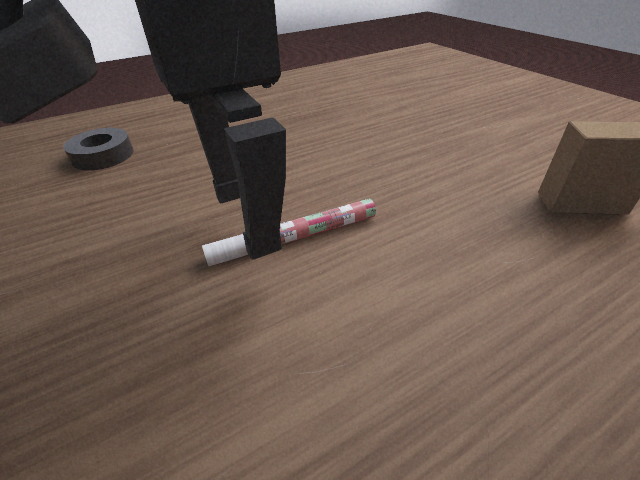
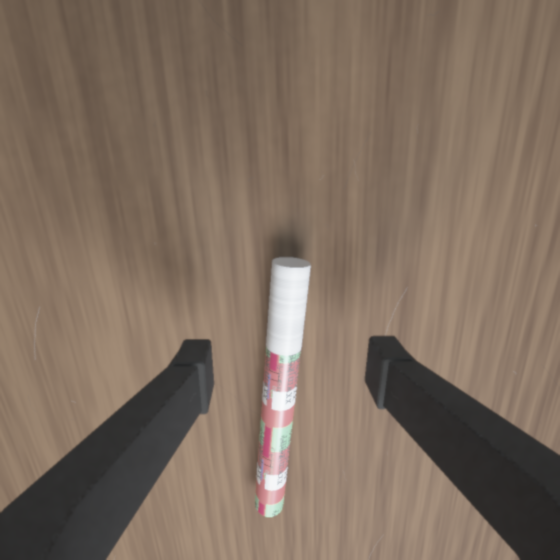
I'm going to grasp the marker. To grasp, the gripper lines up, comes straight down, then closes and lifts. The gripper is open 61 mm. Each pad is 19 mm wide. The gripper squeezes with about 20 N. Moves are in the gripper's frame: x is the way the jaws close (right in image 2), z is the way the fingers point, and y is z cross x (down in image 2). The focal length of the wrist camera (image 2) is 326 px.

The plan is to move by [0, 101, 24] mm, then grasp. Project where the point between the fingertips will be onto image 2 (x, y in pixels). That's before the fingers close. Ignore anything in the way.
[283, 490]

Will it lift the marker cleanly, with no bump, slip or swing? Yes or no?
Yes

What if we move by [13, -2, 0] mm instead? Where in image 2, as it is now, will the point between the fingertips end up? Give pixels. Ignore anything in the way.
[322, 355]

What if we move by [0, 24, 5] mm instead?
[288, 402]

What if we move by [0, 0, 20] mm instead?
[287, 336]

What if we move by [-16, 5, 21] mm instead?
[252, 346]
